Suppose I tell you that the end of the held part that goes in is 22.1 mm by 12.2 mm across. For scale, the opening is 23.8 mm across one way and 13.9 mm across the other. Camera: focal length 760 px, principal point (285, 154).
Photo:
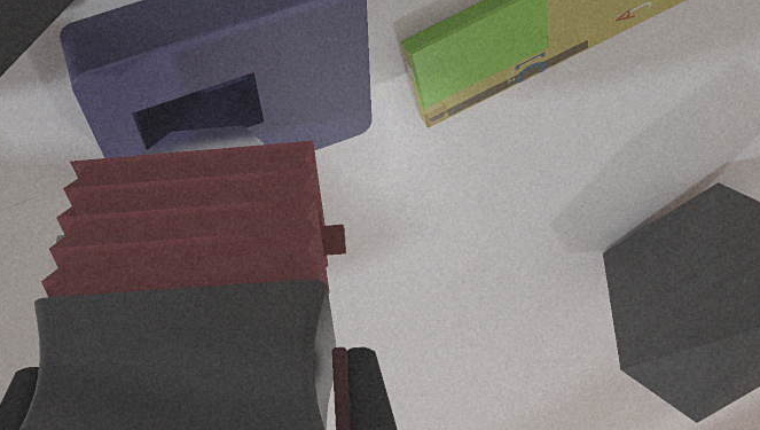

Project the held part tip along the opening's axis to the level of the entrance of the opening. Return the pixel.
(193, 95)

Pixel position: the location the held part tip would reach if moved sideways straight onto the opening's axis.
(219, 163)

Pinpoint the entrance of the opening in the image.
(201, 117)

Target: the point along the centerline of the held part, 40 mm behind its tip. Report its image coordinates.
(194, 354)

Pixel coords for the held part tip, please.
(211, 142)

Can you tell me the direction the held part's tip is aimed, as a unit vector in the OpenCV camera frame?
[-0.01, -0.76, 0.65]

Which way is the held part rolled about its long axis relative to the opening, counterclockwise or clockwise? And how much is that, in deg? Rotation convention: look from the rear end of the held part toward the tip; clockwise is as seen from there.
0 degrees

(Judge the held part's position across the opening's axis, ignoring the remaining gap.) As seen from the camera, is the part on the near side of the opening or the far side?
near

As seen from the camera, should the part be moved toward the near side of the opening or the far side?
far
